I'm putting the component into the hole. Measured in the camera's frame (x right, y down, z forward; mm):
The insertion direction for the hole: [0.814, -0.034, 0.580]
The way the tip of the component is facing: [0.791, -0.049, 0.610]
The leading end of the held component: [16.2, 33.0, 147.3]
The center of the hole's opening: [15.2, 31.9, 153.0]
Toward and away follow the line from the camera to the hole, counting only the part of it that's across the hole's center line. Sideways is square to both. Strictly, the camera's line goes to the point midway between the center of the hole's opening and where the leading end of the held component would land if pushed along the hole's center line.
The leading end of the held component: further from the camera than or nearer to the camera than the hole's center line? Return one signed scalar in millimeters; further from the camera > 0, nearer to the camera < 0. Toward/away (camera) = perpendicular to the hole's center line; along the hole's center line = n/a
-4.7

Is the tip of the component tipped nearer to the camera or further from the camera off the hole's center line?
Further

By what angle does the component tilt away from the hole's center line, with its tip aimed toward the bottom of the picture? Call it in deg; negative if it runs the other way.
-1

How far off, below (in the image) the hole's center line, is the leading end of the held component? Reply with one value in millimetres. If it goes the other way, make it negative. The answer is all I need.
+2.6
